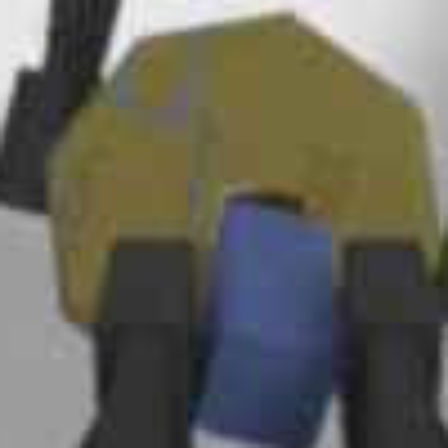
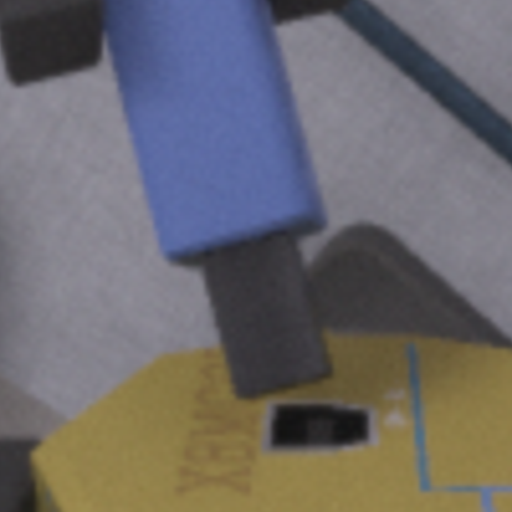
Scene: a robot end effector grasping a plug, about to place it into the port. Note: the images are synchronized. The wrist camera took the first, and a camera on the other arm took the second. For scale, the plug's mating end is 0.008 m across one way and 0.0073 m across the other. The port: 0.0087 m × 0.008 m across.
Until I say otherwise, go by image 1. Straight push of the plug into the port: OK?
No. Swing the plug's back end 9° left and 27° up in the image, pivoting on its tip. Roll it 3° counterclockwise, as seen from its back end. Move the plug 0.0028 m left. Then push it straight in.
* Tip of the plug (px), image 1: [266, 219]
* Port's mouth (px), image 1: [249, 226]
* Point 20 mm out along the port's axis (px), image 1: [217, 208]
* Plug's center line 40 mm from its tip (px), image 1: [267, 370]
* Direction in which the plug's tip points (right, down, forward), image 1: [0.00, -0.37, 0.93]
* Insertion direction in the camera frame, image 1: [0.17, 0.09, 0.98]
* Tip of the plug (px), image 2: [288, 388]
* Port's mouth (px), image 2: [320, 426]
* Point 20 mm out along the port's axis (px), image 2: [318, 192]
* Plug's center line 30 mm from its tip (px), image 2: [193, 37]
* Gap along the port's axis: 0.0039 m
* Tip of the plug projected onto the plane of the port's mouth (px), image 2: [288, 432]
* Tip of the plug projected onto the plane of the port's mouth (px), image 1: [271, 222]
